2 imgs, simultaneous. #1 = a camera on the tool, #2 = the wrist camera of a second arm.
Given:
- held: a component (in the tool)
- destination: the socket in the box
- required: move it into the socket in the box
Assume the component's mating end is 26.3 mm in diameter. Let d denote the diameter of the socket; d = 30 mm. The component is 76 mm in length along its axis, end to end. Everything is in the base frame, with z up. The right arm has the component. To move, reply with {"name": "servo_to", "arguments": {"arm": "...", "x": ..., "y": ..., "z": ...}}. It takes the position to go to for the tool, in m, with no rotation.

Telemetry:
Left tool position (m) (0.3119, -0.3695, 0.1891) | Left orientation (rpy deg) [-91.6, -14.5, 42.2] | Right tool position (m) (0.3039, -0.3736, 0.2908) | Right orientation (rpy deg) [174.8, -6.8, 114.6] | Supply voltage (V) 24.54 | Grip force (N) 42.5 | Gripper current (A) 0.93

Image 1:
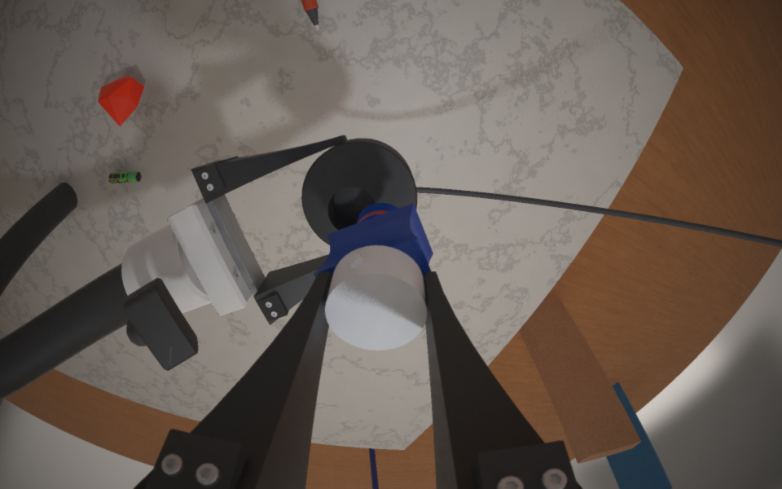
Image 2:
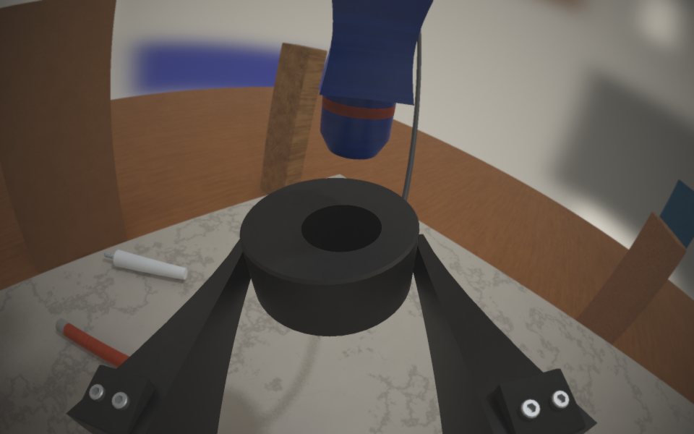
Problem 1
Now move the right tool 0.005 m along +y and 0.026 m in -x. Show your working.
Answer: Now at (0.3039, -0.3736, 0.2908)
Move by (-0.0260, 0.0050, 0.0000)
x: 0.3039 - 0.0260 = 0.2779
y: -0.3736 + 0.0050 = -0.3686
z: 0.2908 + 0.0000 = 0.2908
Final answer: {"name": "servo_to", "arguments": {"arm": "right", "x": 0.2779, "y": -0.3686, "z": 0.2908}}
